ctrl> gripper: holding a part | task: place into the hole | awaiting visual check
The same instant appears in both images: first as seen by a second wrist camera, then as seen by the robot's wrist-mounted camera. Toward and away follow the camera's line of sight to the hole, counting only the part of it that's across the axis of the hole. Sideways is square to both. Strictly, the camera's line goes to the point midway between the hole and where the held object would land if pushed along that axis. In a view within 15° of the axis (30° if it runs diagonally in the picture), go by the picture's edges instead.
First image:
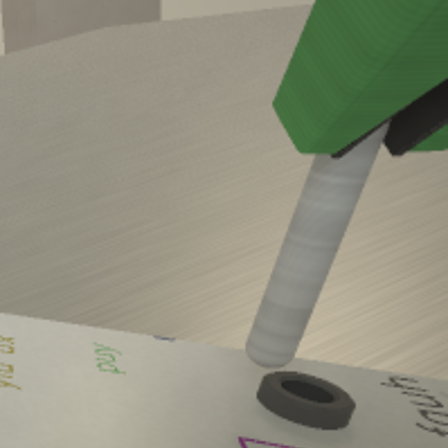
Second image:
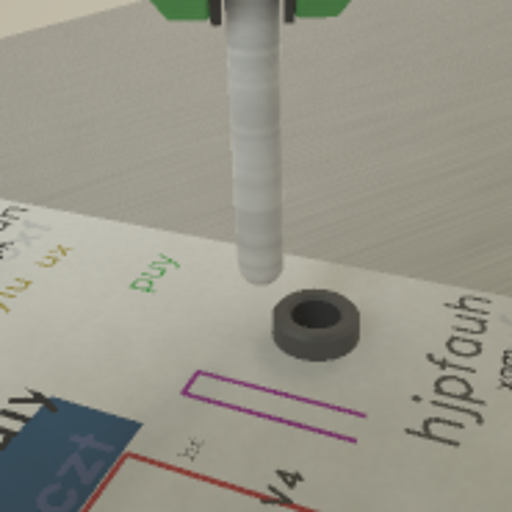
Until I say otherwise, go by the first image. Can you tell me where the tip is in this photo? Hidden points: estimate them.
[263, 364]

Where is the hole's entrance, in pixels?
[308, 388]

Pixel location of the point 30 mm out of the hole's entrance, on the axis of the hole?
[423, 109]

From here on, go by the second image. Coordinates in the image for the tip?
[261, 281]

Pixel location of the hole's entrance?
[315, 310]

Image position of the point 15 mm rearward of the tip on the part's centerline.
[256, 124]

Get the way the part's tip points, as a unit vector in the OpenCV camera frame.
[0.04, 0.90, 0.43]

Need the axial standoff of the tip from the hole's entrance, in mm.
2

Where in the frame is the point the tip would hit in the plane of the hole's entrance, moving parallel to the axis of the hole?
[262, 304]

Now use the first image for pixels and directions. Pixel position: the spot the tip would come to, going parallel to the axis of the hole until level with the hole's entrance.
[256, 383]

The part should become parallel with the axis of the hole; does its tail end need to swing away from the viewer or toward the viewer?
Away

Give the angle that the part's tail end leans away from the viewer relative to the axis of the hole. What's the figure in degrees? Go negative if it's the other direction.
-2

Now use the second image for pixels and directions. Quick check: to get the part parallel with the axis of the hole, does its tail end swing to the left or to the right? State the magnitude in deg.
1 degree right

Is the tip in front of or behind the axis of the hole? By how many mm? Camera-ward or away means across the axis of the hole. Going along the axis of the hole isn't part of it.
1 mm behind

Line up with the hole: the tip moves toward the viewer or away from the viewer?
Toward
